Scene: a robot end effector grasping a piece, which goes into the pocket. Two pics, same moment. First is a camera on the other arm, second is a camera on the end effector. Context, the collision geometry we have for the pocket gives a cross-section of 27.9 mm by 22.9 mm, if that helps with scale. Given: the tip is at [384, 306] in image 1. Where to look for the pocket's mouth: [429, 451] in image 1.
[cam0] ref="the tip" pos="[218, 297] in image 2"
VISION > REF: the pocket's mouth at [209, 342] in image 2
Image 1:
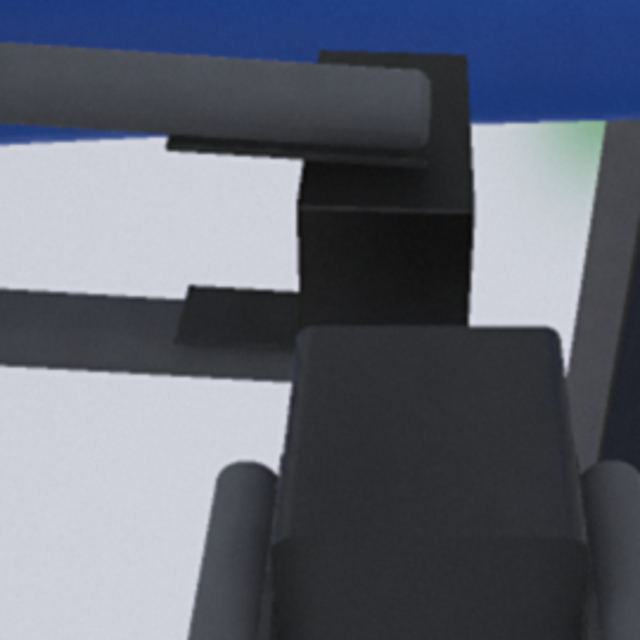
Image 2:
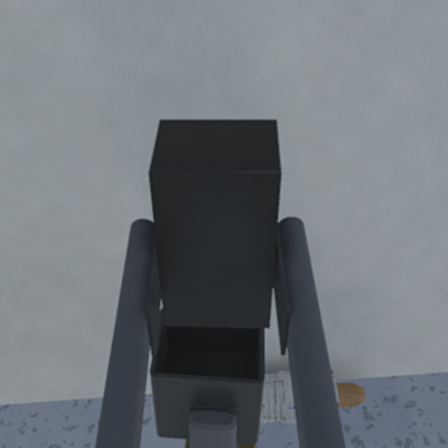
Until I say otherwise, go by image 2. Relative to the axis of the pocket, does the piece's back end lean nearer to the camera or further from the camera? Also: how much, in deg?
0°
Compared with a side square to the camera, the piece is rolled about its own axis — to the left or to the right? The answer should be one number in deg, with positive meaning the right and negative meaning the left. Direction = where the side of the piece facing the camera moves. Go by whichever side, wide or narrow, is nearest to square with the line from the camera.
-2
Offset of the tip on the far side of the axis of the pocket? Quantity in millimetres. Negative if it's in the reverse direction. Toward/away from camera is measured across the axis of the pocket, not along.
-5.2
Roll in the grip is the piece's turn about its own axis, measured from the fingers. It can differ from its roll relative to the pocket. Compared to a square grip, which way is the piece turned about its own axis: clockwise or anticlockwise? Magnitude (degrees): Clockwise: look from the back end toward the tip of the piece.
2° clockwise
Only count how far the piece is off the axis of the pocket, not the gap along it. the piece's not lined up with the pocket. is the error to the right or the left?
to the right
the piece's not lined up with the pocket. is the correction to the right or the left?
to the left
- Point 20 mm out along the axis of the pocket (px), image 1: [429, 340]
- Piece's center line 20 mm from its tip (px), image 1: [388, 220]
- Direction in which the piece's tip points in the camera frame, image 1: [0.00, 0.62, -0.78]
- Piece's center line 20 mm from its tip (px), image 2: [217, 235]
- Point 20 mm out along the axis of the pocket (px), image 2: [209, 291]
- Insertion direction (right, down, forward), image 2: [0.02, 0.75, 0.66]
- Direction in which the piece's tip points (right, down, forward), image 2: [0.03, 0.75, 0.66]
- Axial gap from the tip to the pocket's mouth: 23.4 mm
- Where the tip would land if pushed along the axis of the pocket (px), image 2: [217, 357]
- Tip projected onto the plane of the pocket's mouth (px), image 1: [379, 432]
